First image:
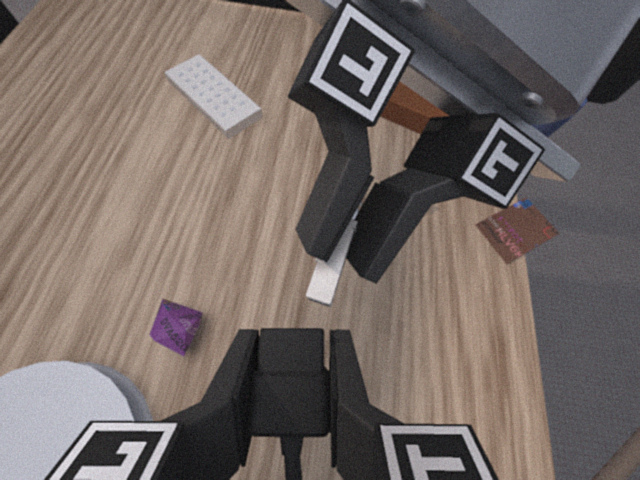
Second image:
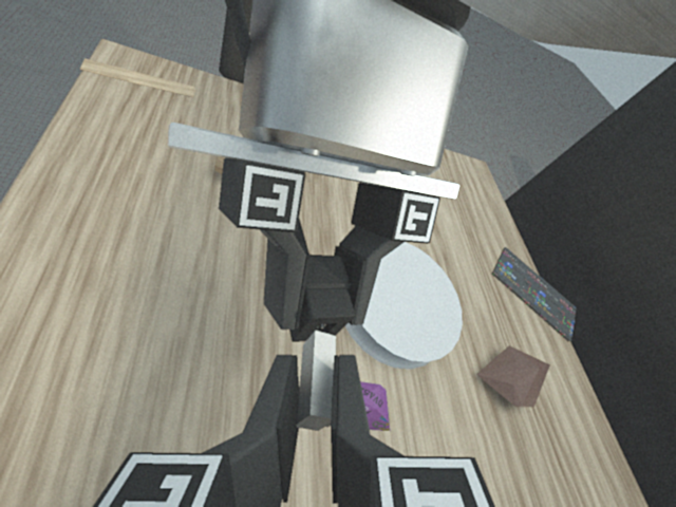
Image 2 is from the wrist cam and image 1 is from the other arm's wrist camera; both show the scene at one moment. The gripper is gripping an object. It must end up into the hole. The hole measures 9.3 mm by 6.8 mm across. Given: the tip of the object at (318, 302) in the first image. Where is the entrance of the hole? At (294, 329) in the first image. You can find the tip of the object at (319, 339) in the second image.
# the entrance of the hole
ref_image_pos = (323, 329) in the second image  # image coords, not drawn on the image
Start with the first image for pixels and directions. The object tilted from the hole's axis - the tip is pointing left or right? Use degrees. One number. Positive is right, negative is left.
-18

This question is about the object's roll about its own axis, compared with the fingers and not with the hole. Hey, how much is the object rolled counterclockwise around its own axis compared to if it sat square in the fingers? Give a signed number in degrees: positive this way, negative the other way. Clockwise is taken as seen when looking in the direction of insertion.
-29

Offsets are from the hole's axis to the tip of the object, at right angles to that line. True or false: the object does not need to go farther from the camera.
False

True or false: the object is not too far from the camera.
True

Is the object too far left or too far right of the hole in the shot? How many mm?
Right, 6.5 mm

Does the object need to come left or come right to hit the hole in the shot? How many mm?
Left, 6.5 mm

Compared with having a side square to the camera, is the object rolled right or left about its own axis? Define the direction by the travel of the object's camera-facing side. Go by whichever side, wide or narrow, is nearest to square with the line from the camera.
left

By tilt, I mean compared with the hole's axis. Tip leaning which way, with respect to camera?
Away from the camera.

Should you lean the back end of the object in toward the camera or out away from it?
away
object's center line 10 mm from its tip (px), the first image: (330, 267)
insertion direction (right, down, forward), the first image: [-0.01, 0.94, -0.34]
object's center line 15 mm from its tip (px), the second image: (316, 390)
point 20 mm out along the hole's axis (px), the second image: (338, 391)
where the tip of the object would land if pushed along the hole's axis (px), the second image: (314, 319)
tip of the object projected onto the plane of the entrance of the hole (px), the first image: (318, 328)

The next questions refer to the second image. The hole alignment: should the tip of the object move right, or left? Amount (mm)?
2.0 mm right
